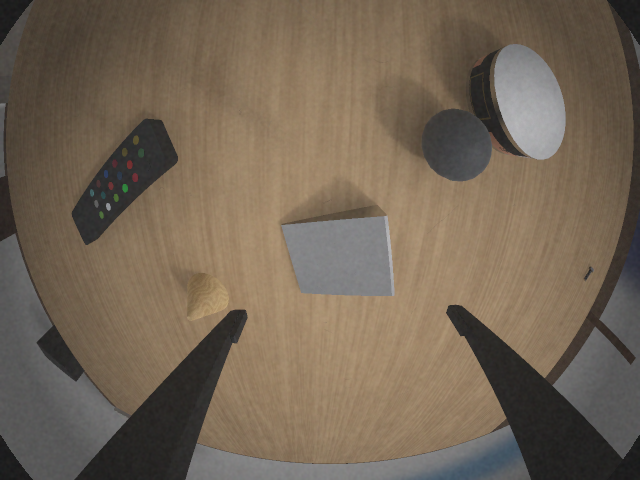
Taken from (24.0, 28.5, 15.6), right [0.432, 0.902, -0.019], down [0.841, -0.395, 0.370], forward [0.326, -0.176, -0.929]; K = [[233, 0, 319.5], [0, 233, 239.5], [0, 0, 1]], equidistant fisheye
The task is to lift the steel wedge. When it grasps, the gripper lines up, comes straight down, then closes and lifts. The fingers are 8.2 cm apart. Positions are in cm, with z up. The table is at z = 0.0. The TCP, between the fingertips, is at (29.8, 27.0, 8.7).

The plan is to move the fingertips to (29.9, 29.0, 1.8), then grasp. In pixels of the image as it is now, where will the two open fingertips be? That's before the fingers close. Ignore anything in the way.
(306, 234) and (428, 234)

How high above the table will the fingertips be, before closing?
1.8 cm

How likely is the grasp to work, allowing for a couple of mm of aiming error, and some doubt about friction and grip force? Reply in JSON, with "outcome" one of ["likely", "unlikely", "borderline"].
{"outcome": "unlikely"}
